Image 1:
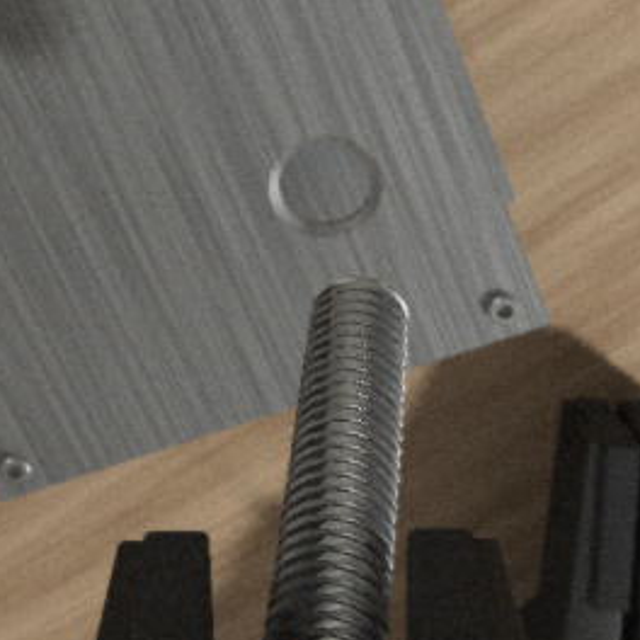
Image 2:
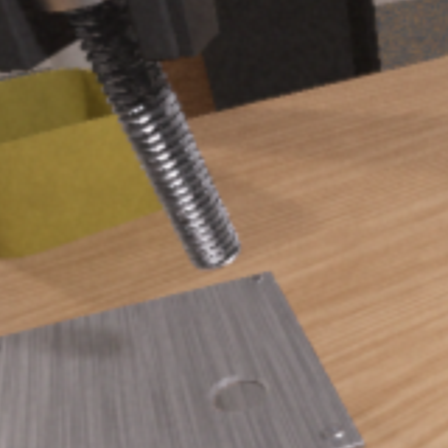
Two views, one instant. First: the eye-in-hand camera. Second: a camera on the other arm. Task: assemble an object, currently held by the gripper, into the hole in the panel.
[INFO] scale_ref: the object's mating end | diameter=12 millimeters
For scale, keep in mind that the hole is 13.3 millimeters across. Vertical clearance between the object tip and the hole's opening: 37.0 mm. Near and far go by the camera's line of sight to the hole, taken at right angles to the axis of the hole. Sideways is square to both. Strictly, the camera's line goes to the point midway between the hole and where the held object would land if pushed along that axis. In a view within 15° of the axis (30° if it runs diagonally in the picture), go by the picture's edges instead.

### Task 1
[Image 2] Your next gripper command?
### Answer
Swing the object's back end 9° right and 7° farther from the camera, pivoting on its tip. Shift the object 3.9 mm left and 1.1 mm closer to the camera. Then guide it straight in.
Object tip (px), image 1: (360,312)
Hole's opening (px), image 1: (325,187)
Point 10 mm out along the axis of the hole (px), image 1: (327,221)
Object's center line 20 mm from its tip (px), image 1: (347,434)
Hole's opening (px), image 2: (238,392)
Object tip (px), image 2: (217,255)
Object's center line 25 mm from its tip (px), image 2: (168,153)
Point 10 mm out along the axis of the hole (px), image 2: (228,360)
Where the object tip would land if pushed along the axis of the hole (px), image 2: (253,385)
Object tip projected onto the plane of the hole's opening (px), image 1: (349,172)
